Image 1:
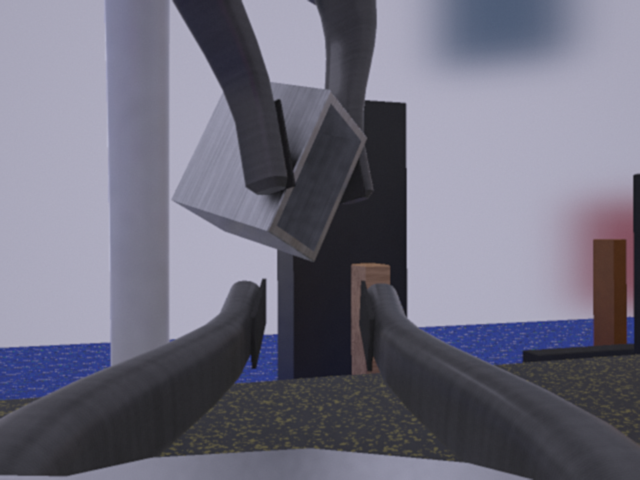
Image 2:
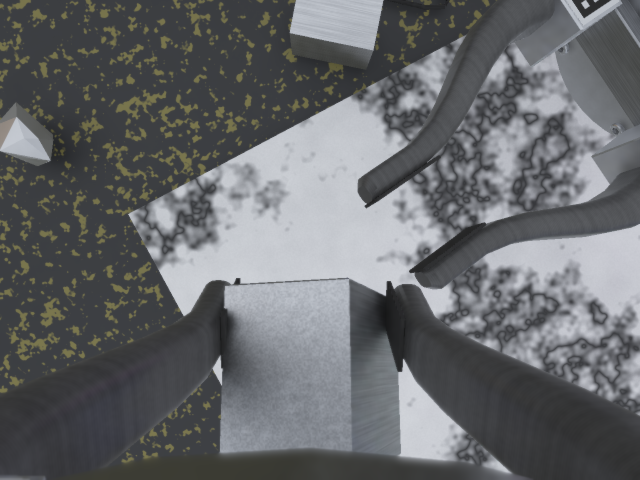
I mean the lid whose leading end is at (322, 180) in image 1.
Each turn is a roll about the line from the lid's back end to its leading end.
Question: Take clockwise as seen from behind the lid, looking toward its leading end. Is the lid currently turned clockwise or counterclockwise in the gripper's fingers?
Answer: counterclockwise
